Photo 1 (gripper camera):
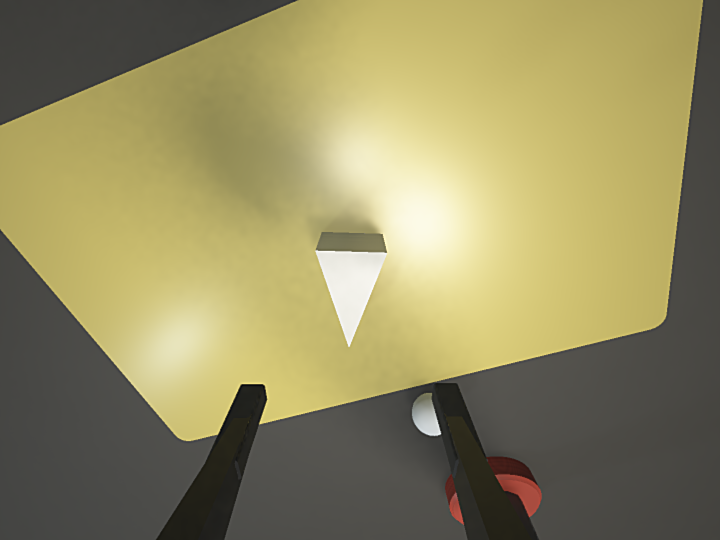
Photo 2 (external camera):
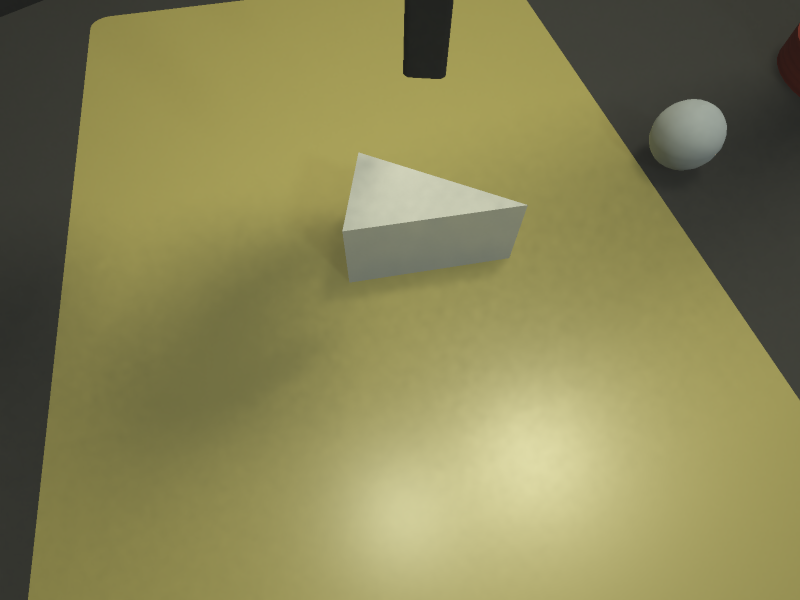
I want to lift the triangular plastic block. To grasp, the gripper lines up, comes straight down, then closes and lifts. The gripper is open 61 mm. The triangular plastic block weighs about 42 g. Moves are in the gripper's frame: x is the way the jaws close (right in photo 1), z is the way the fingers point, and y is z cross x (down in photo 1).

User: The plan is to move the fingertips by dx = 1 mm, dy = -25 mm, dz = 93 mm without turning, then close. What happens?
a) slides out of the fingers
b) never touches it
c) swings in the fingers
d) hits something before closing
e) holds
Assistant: e

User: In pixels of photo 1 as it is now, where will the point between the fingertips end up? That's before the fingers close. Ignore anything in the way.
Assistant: (354, 242)
